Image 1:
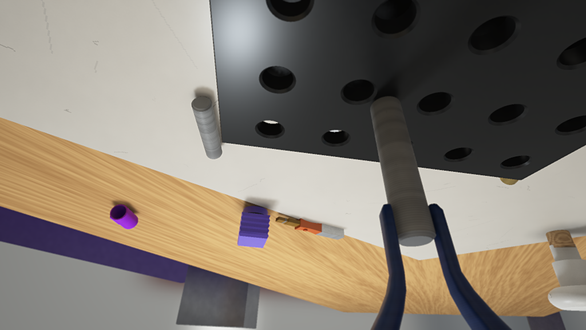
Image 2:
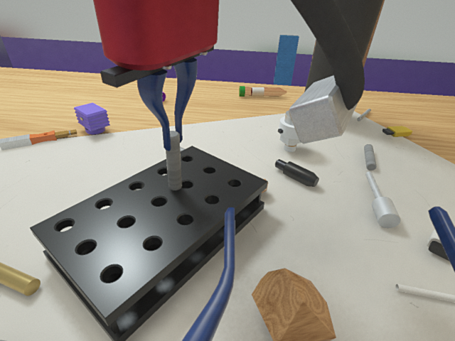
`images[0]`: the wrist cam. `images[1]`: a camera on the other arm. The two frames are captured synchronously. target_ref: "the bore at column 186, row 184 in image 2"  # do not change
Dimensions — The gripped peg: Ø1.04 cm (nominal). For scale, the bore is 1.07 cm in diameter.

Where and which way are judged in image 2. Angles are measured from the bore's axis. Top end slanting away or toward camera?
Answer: toward
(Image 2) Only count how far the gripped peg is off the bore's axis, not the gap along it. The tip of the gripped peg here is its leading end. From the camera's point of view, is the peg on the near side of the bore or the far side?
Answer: The near side.
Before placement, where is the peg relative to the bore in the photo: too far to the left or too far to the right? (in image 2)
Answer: It's too far to the left.
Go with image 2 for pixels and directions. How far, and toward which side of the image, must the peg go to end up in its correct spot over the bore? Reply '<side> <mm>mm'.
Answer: right 9.2mm
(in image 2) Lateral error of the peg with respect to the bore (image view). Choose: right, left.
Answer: Left
